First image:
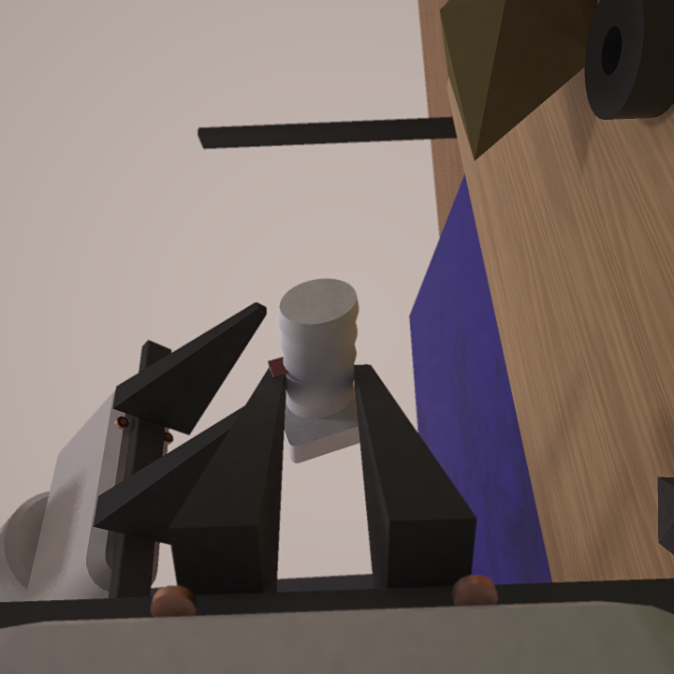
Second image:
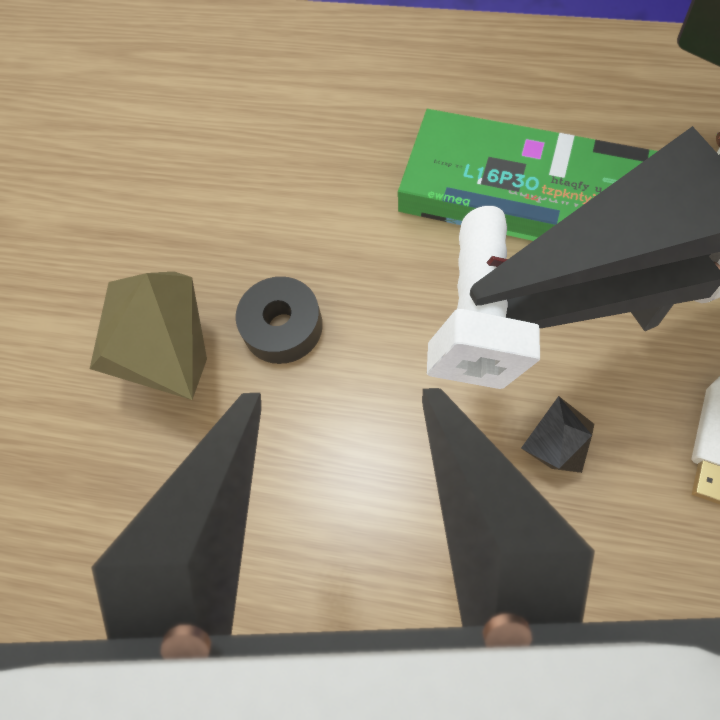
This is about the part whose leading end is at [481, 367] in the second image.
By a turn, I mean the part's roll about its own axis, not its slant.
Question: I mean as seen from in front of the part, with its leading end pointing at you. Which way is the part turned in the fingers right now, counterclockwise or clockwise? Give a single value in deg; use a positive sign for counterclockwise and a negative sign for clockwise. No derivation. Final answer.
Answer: -18
